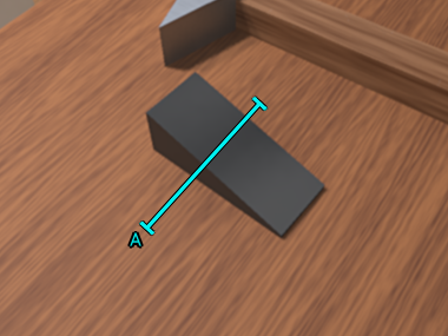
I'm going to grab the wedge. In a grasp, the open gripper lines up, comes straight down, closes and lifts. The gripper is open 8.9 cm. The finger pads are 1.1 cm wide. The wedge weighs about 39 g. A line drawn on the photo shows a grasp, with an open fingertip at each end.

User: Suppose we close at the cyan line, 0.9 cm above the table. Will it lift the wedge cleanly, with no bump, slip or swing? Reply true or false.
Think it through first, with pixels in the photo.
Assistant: Open fingertips: [147, 227] and [259, 103]
Way in: clear.
The fingers overlap it by 1.2 cm from their tips.
Width at the pads: 3.4 cm
Once gripped, the pads press on it head-on.
Weight: about 39 g
Center of mass: [218, 145], 0.1 cm horizontally from the middle of where it's gripped
The pads can hold that.
Answer: true
